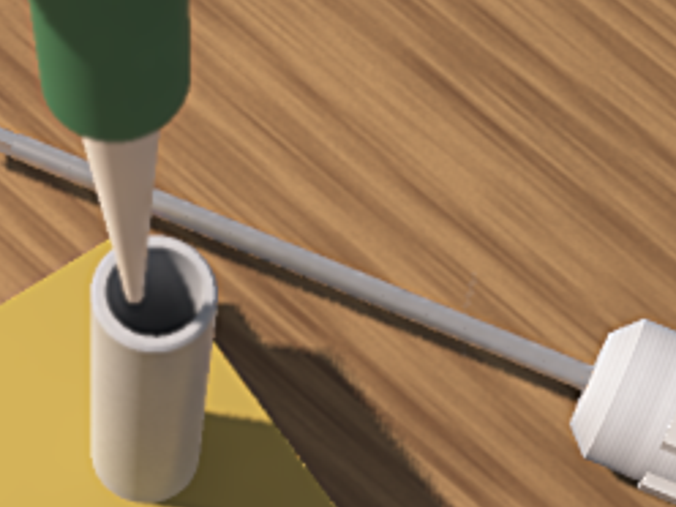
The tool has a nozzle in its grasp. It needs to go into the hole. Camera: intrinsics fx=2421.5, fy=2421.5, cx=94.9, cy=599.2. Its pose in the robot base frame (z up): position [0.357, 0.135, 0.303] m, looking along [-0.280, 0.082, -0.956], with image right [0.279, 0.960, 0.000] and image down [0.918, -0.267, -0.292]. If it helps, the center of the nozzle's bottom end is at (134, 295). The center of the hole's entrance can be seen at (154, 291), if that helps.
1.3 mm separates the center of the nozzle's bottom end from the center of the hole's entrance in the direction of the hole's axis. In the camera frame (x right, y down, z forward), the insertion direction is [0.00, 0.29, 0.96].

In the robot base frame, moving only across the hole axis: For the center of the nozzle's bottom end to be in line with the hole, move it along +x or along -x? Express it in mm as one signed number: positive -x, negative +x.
0.4

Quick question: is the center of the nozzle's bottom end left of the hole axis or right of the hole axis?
left

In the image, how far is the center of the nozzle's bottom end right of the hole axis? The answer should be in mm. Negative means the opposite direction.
-1.8

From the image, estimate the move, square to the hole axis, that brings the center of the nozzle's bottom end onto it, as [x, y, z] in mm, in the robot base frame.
[-0.4, 2.0, 0.0]

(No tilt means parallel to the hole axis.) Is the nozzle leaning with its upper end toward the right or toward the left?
Its upper end is leaning toward the left.

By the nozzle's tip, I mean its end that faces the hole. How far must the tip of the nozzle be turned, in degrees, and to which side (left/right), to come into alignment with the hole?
3 degrees, left

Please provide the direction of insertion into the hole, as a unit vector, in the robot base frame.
[0.00, 0.00, -1.00]

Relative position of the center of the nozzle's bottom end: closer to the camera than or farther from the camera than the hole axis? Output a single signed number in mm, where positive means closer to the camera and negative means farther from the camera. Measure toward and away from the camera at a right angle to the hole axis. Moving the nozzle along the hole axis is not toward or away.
1.1

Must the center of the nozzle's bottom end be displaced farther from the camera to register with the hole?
yes
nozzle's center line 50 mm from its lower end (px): (109, 4)
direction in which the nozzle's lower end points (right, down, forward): [0.05, 0.29, 0.96]
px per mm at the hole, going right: 11.0
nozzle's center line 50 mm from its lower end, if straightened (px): (145, 3)
